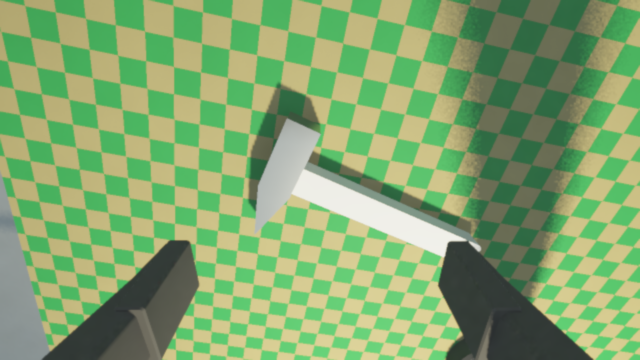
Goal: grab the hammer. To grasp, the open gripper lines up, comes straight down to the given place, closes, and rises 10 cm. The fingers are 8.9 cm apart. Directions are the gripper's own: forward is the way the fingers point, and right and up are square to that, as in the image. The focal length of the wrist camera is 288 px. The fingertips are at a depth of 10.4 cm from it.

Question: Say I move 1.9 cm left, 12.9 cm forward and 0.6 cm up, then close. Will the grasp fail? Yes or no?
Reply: No

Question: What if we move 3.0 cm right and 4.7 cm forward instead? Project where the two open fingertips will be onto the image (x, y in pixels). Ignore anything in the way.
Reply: (290, 201) and (465, 202)

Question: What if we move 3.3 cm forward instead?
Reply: (223, 216) and (414, 216)

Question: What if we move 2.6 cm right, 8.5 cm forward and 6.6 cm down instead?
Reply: (292, 257) and (415, 258)

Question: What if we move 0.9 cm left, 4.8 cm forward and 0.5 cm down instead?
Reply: (216, 208) and (388, 209)

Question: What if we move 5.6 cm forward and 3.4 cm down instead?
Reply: (243, 245) and (394, 246)

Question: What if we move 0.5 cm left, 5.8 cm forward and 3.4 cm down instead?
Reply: (234, 243) and (385, 243)

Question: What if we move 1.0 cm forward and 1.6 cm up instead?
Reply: (199, 210) and (438, 211)
